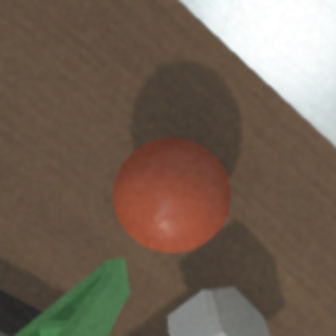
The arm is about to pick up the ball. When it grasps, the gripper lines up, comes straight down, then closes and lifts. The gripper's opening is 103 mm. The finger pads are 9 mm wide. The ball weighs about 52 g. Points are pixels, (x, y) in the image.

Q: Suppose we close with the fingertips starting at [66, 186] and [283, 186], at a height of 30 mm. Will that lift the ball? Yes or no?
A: Yes
